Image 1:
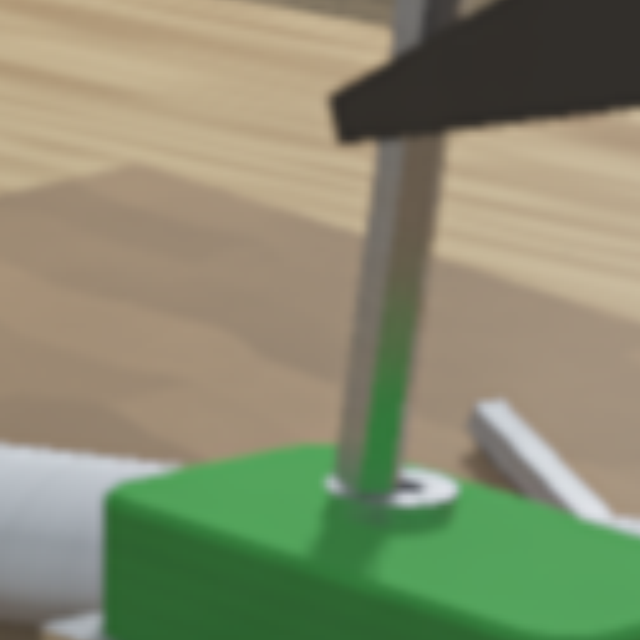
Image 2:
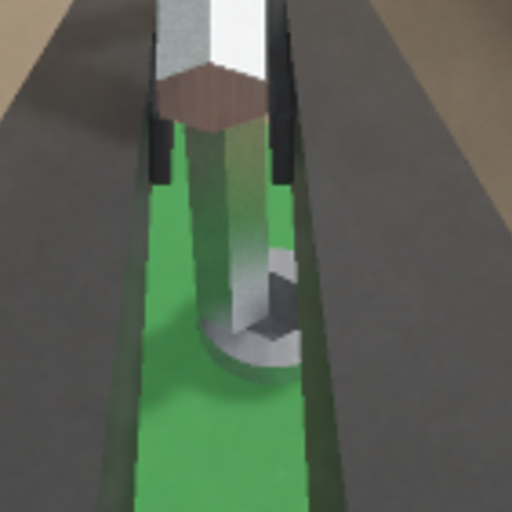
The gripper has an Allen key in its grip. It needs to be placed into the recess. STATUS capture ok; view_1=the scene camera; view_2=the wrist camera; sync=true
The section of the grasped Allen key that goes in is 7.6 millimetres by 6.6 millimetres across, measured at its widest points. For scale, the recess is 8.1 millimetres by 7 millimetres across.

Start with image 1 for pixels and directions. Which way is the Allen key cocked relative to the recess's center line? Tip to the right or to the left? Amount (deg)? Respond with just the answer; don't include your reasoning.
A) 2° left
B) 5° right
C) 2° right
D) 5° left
D

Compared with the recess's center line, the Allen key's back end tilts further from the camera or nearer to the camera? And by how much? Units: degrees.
nearer, 7°

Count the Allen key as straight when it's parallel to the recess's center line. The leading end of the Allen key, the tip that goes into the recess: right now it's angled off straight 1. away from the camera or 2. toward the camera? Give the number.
1

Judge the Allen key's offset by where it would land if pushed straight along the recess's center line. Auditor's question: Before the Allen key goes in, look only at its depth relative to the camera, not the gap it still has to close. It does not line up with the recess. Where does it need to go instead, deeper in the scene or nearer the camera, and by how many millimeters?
Deeper in the scene, 2.4 mm

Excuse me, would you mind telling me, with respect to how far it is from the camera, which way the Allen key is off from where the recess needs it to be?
Too near the camera

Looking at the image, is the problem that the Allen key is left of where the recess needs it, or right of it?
It's left of it.

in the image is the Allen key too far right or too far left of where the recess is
too far left

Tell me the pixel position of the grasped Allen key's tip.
(366, 484)

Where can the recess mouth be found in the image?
(391, 485)

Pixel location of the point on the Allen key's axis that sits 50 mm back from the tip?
(428, 29)

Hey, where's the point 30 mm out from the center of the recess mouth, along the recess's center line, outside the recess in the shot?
(402, 207)

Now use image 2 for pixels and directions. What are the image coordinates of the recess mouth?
(272, 306)

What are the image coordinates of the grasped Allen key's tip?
(233, 299)

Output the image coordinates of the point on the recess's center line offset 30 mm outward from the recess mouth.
(278, 79)

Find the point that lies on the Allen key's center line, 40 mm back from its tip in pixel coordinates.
(222, 42)

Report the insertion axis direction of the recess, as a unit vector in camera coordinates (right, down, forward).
[0.00, 0.75, 0.66]

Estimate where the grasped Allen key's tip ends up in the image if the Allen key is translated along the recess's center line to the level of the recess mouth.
(233, 304)

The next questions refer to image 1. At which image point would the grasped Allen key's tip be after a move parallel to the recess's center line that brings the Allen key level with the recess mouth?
(366, 490)
